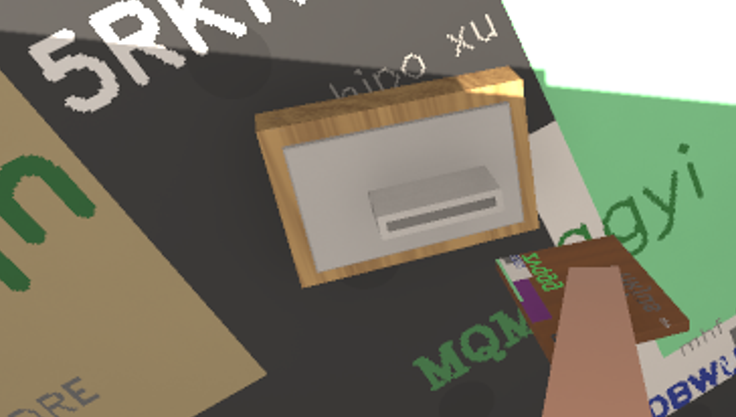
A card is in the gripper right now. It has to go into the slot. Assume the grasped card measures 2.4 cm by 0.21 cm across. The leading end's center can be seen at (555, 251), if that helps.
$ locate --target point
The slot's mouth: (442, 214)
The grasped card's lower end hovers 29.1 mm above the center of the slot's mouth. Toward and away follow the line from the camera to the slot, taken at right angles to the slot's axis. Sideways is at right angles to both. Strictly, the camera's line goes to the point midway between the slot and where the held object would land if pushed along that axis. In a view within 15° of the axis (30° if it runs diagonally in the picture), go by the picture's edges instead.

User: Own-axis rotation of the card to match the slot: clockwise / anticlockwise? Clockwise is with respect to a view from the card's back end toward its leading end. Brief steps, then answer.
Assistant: Across its leading end, its midline runs from (495, 263) to (613, 238)
Matched to the slot, that would run from (496, 266) to (613, 236)
So it's rolled about 3° clockwise
Answer: Anticlockwise
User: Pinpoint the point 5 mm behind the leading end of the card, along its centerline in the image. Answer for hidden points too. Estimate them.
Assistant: (564, 263)
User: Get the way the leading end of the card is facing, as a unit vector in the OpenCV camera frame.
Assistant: [-0.36, -0.44, 0.83]
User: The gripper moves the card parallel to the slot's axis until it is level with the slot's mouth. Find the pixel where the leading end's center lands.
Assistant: (512, 190)
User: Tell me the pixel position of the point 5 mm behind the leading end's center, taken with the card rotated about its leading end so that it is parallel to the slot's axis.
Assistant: (564, 263)
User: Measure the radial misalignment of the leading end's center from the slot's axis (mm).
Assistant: 16.2
